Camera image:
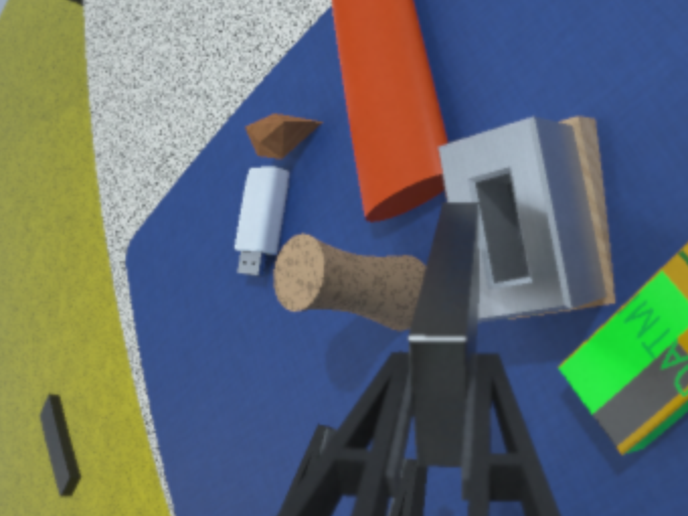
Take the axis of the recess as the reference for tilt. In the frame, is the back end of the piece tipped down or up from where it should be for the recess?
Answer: down

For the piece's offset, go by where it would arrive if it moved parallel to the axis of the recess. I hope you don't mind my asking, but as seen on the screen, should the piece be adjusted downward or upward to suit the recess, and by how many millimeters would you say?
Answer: Upward, 4.1 mm

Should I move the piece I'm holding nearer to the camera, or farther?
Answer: I should move it nearer.

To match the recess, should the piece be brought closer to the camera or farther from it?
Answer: Closer

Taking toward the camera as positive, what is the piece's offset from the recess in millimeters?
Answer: -4.0 mm

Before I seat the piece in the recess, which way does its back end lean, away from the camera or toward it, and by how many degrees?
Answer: Toward the camera, by 29 degrees.

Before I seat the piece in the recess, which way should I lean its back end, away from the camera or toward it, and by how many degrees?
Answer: Away from the camera, by 29 degrees.

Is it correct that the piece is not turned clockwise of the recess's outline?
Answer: No

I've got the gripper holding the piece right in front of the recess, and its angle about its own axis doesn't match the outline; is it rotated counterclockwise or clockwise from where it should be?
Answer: It's rotated 17° clockwise from where it should be.
